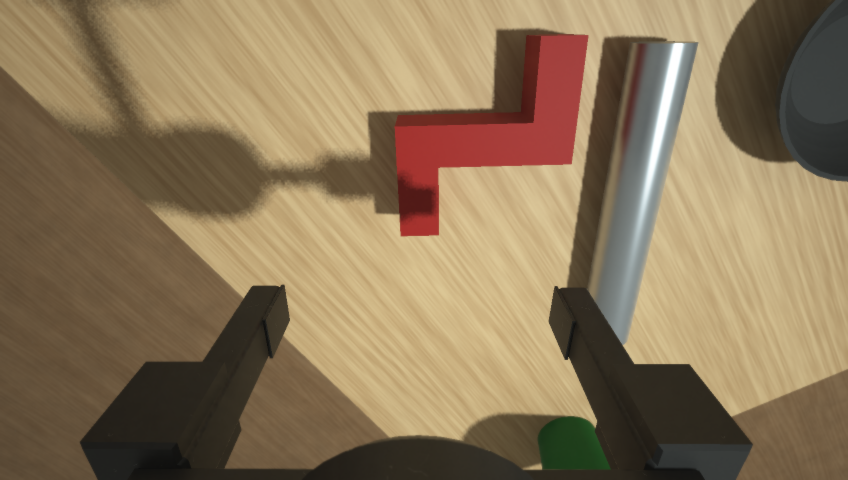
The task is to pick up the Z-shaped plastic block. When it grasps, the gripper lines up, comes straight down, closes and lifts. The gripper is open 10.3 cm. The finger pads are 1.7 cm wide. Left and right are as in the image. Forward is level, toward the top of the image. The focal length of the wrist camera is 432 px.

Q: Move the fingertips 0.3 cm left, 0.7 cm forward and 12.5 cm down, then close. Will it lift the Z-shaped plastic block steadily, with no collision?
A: Yes

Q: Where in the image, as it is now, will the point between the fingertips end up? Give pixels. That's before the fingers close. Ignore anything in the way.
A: (415, 183)
